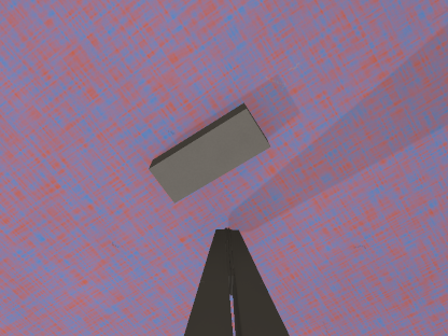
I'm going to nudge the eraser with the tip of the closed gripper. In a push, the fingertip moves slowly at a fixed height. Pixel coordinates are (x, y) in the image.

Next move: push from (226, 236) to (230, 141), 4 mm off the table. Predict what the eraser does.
It slides, and turns counterclockwise by about 30° (seen from above).
